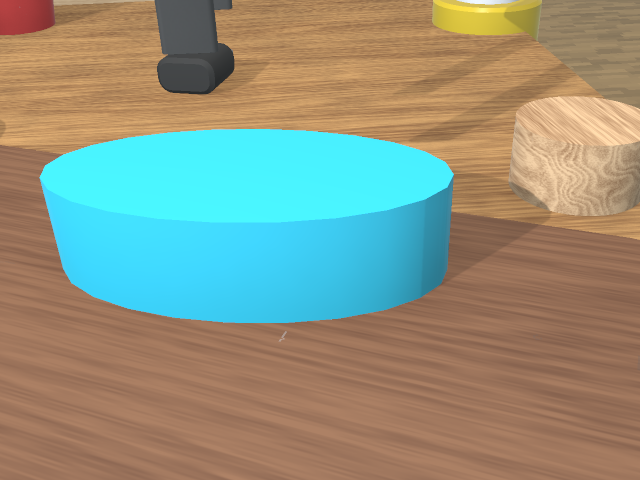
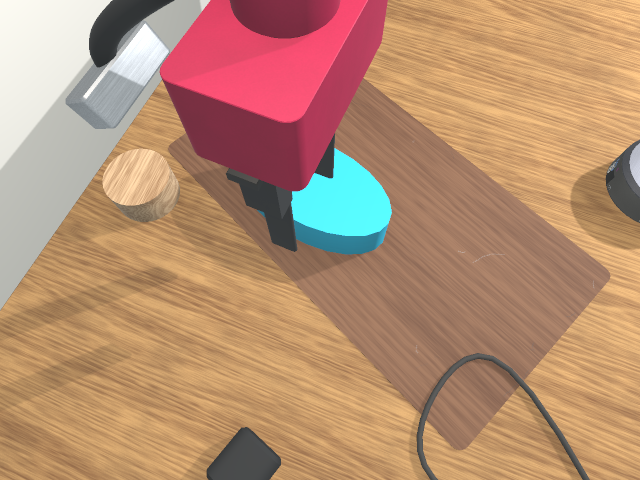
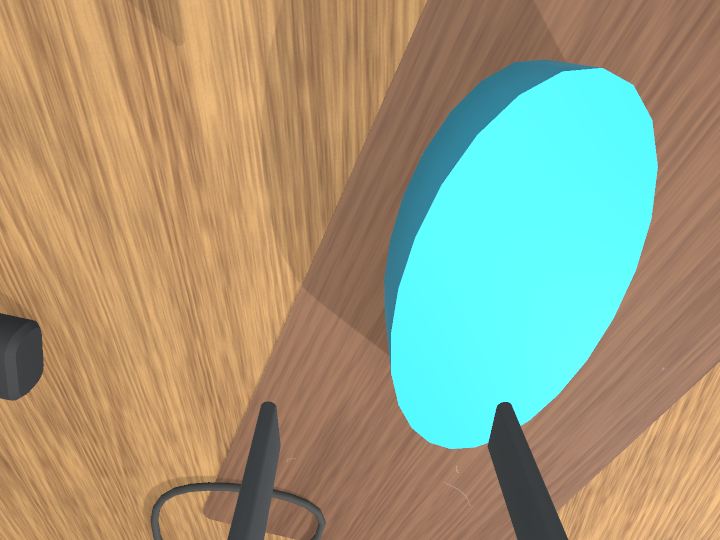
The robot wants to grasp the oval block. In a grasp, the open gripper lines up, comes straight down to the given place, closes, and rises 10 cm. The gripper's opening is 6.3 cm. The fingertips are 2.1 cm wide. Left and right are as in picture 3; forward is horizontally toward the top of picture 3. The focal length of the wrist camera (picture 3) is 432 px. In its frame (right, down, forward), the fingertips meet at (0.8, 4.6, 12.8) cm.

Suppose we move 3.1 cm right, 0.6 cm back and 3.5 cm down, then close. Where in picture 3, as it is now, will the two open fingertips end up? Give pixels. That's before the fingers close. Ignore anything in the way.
(377, 363) and (545, 364)

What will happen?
The fingers miss it, and close on air.

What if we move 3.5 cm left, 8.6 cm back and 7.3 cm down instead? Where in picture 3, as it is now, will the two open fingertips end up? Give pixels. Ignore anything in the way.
(249, 430) and (366, 430)
